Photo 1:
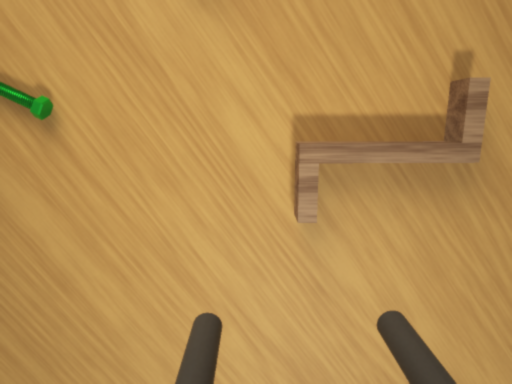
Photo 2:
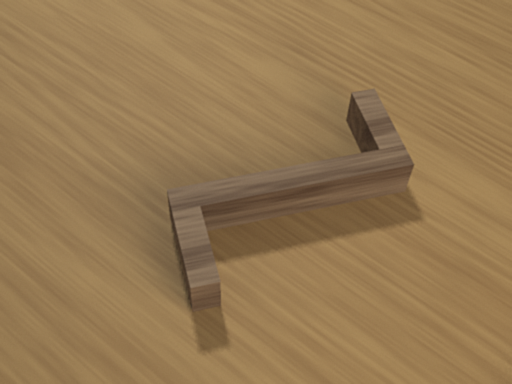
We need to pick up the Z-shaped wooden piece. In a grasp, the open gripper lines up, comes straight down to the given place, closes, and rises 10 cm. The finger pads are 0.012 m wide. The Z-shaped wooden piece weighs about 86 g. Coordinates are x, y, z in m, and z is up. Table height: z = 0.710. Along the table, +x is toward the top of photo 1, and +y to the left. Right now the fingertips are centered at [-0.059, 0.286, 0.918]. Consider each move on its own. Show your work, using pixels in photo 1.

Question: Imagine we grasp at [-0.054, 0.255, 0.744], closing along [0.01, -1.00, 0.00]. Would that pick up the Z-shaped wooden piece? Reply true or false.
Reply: Open fingertips: [274, 205] and [341, 204]
Their height above the table: 0.034 m
Way in: clear.
Between the pads: nothing. They close 0.004 m short of it.
Answer: false

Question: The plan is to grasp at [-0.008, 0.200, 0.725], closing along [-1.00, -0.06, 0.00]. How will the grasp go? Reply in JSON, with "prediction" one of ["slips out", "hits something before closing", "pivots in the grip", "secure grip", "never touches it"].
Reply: Open fingertips: [364, 119] and [364, 184]
Their height above the table: 0.015 m
Way in: clear.
The fingers overlap it by 0.014 m from their tips.
Width at the pads: 0.017 m
Once gripped, the pads press on it head-on.
Weight: about 86 g
Center of mass: [383, 151], 0.018 m horizontally from the middle of where it's gripped
The pads can hold that.
Answer: {"prediction": "secure grip"}

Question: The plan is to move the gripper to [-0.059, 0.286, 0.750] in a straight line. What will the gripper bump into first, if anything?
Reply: Path of the gripper's tip: [299, 324] to [273, 212]
Height above the table: 0.208 m to 0.040 m
Nothing is in the way.
Answer: Nothing

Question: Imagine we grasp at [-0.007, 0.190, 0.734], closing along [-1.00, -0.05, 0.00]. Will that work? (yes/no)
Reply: Open fingertips: [380, 118] and [378, 185]
Their height above the table: 0.024 m
Way in: clear.
The fingers overlap it by 0.005 m from their tips.
Width at the pads: 0.017 m
Once gripped, the pads press on it head-on.
Weight: about 86 g
Center of mass: [383, 151], 0.008 m horizontally from the middle of where it's gripped
The pads can hold that.
Answer: yes

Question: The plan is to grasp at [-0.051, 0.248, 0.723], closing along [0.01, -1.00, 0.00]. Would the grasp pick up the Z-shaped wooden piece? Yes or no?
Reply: Open fingertips: [279, 196] and [342, 196]
Their height above the table: 0.013 m
Way in: clear.
The fingers overlap it by 0.017 m from their tips.
Width at the pads: 0.017 m
Once gripped, the pads press on it head-on.
Weight: about 86 g
Center of mass: [383, 151], 0.085 m horizontally from the middle of where it's gripped
The pads can hold that.
Answer: Yes

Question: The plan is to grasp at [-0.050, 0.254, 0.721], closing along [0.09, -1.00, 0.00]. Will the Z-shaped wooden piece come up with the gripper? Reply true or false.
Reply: Open fingertips: [273, 198] and [335, 192]
Their height above the table: 0.011 m
Way in: clear.
The fingers overlap it by 0.019 m from their tips.
Width at the pads: 0.017 m
Once gripped, the pads press on it about 5° from head-on.
Weight: about 86 g
Center of mass: [383, 151], 0.084 m horizontally from the middle of where it's gripped
The pads can hold that.
Answer: true
